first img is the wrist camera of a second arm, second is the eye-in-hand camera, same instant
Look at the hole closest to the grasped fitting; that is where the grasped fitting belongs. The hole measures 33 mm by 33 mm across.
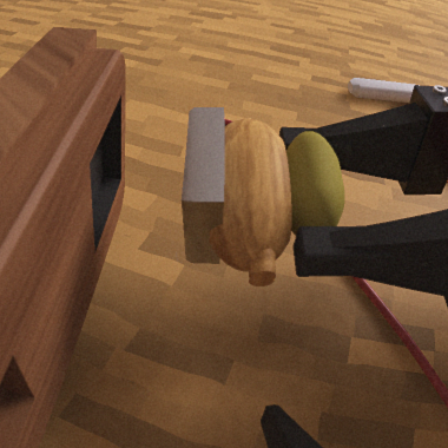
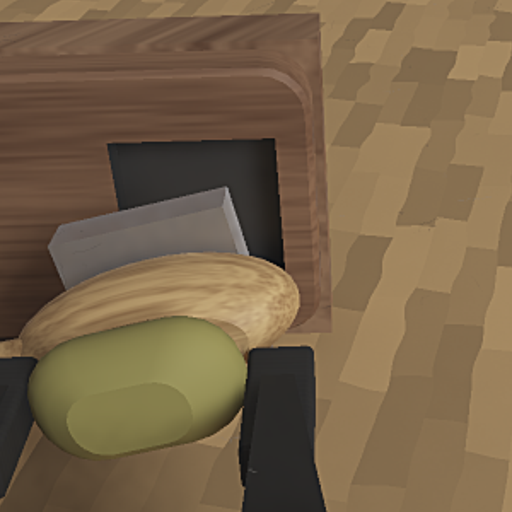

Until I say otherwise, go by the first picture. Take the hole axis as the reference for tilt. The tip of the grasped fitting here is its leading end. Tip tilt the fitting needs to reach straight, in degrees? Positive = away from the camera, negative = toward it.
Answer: -4°
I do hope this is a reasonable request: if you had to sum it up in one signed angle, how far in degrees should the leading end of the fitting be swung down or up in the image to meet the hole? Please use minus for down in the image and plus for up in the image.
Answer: +6°
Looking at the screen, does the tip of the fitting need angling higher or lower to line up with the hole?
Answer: Higher
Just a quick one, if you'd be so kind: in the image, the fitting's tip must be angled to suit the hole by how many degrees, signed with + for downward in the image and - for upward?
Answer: -6°
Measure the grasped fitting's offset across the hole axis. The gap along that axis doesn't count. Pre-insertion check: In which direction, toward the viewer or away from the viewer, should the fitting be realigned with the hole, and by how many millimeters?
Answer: Away from the viewer, 2.4 mm
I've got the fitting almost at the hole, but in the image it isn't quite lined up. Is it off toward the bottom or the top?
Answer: bottom
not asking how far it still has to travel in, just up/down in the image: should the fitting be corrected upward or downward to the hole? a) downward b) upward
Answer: b
